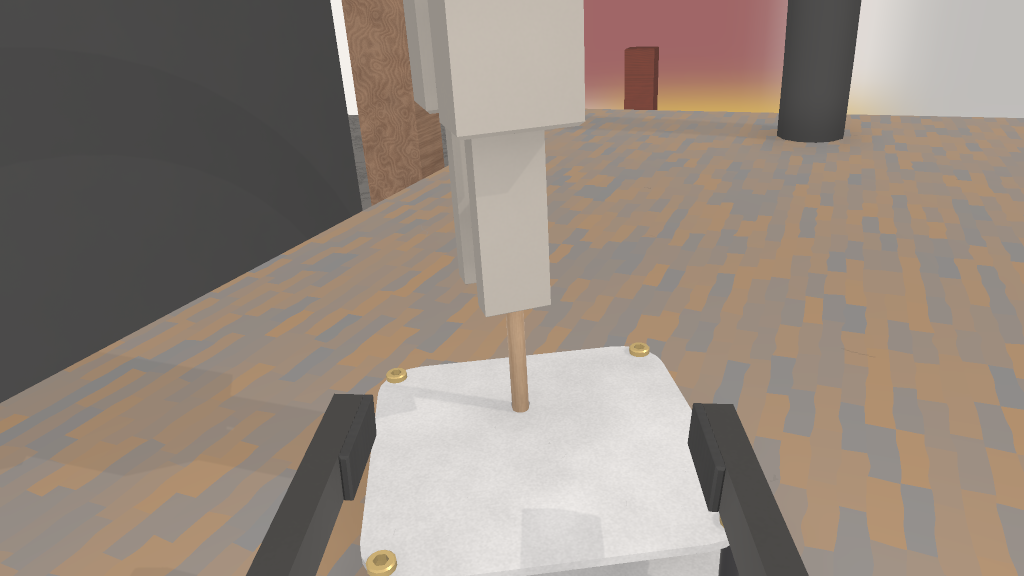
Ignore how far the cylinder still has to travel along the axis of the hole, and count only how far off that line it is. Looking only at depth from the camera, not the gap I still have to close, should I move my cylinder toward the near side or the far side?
Toward the far side.
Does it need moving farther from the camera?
Yes.
